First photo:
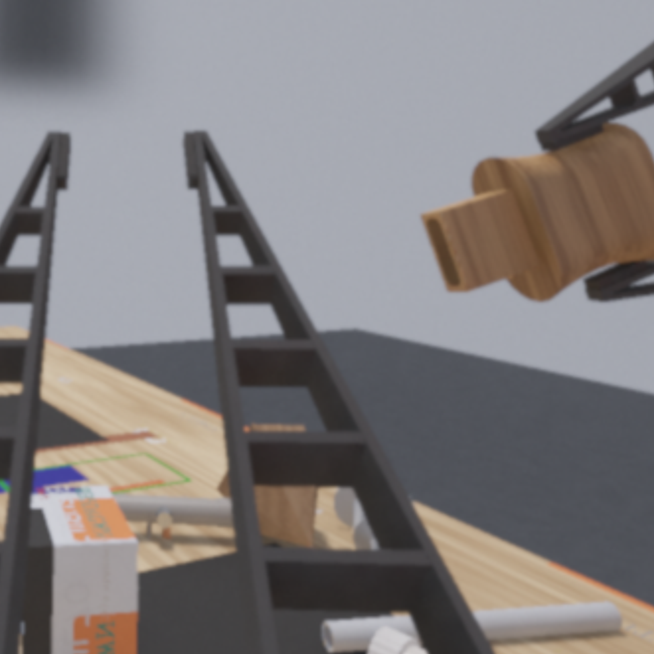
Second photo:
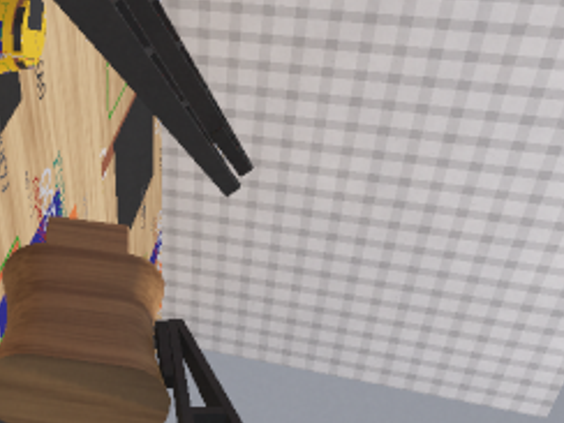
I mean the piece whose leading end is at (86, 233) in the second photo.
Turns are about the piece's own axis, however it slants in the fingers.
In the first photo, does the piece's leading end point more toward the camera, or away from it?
toward

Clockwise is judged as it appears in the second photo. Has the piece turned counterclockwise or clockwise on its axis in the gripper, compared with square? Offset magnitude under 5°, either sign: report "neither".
clockwise

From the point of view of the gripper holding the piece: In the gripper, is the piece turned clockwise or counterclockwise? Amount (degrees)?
clockwise, 8°

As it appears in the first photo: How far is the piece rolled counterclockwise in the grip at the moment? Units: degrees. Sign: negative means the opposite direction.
8
